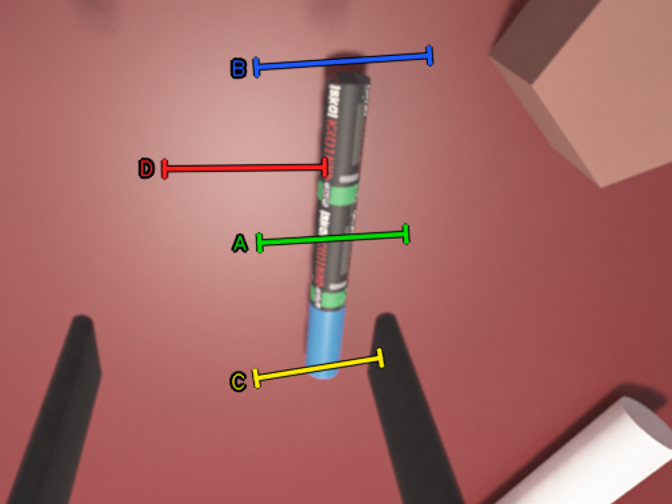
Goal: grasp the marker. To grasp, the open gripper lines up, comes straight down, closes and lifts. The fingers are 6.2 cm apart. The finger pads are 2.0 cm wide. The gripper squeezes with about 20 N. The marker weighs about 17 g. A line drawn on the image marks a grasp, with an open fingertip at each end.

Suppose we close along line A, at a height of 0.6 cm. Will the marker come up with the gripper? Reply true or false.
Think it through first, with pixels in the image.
Open fingertips: (259, 242) and (406, 234)
Way in: clear.
The fingers overlap it by 1.1 cm from their tips.
Width at the pads: 1.6 cm
Once gripped, the pads press on it head-on.
Weight: about 17 g
Center of mass: (333, 244), 0.2 cm horizontally from the middle of where it's gripped
The pads can hold that.
Answer: true
